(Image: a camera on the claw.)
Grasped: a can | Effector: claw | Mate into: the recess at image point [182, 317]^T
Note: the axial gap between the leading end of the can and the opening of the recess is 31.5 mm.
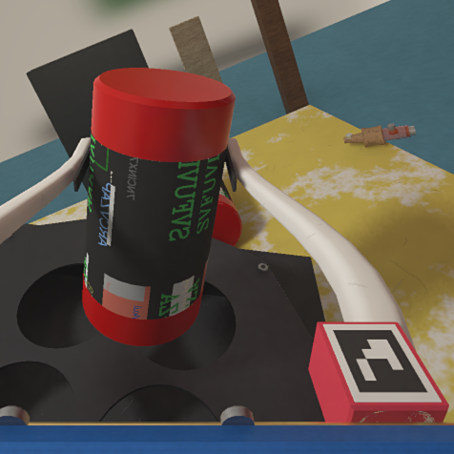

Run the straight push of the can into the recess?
No. Swing the can's tail end 7° to the left and 4° nearer to the camera, pivoting on its leading end. Move the can 21 mm to the right and 14 mm further from the camera. Then slide it straight in.
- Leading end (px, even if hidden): [142, 296]
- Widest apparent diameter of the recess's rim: 106 px
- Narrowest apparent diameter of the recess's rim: 94 px
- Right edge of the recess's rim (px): [234, 315]
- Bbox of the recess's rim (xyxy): [130, 276, 235, 370]
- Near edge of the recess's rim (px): [186, 370]
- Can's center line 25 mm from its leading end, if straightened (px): [140, 257]
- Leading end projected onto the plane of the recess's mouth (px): [143, 341]
